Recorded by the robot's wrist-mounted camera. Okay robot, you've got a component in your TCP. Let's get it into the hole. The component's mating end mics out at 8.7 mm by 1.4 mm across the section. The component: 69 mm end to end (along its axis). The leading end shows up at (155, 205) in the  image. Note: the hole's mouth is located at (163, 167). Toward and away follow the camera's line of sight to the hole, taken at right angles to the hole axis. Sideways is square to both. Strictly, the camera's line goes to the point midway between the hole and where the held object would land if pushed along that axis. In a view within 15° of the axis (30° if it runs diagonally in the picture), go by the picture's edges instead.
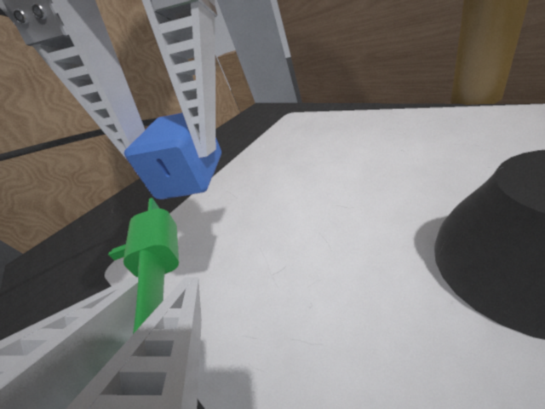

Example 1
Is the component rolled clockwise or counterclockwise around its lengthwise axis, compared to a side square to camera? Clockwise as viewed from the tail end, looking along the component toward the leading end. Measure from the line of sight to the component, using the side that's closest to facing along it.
counterclockwise
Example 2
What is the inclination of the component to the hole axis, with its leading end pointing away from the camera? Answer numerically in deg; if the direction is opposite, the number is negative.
16.7
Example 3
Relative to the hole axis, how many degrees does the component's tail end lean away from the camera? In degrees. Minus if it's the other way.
-16.7
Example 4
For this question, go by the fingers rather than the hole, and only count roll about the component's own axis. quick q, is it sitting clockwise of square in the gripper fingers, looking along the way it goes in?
no
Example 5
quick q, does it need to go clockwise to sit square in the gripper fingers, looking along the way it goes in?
yes
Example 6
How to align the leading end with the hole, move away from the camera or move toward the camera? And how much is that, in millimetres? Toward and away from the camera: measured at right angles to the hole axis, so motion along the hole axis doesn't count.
toward, 4.8 mm
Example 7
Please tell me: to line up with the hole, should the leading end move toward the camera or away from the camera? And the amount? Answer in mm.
toward, 4.8 mm
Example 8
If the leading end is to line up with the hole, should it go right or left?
left
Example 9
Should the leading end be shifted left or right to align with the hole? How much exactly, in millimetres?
left, 5.5 mm
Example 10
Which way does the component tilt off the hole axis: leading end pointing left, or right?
left
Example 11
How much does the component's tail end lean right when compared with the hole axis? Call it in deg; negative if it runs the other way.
14.2
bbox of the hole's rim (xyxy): [156, 158, 170, 176]
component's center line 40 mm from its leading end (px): (151, 284)
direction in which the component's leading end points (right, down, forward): [-0.36, -0.57, 0.74]
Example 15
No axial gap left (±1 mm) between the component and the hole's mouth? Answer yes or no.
no
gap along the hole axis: 17.9 mm
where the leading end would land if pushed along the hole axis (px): (170, 180)
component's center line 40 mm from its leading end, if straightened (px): (100, 297)
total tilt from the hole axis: 21.7°
